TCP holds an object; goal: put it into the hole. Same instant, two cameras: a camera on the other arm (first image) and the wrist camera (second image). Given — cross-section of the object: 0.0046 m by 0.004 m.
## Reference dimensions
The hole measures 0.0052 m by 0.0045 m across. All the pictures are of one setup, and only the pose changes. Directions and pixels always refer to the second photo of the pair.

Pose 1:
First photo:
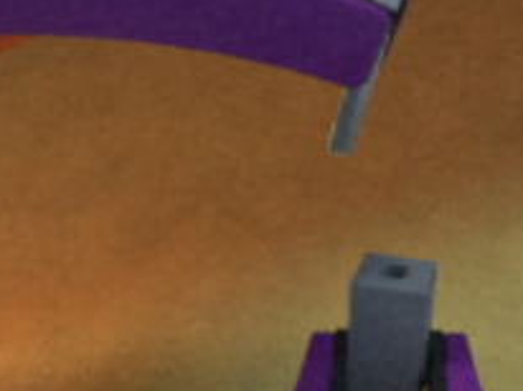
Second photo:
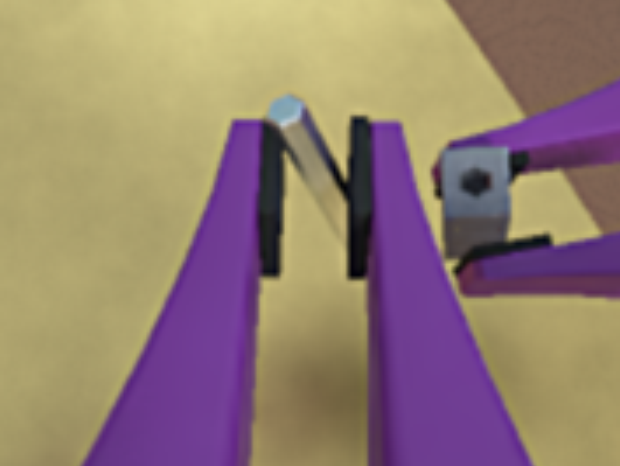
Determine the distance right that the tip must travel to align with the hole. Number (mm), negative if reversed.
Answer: +17.0

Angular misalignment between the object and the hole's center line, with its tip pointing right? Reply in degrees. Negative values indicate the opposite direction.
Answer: +10

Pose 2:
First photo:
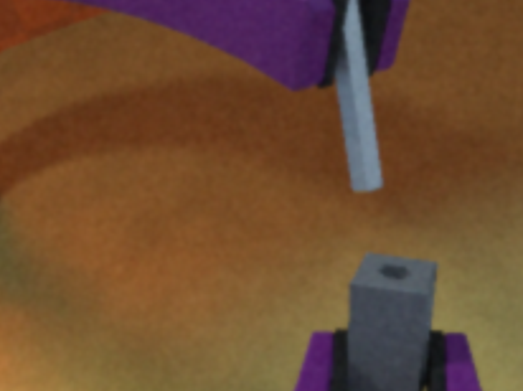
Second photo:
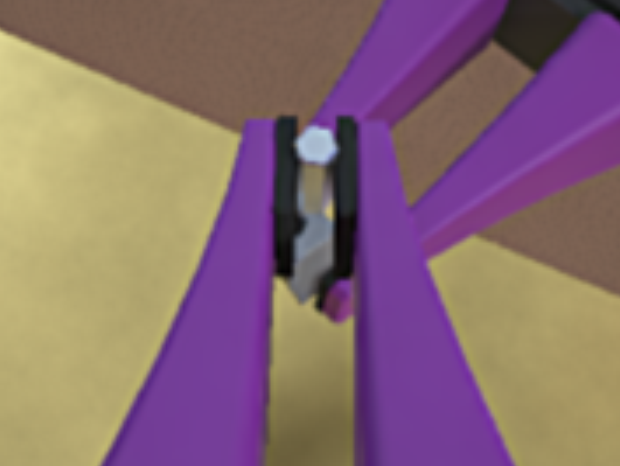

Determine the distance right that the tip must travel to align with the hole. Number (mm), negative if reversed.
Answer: -4.5

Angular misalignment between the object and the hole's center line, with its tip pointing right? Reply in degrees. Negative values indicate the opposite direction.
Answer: -3
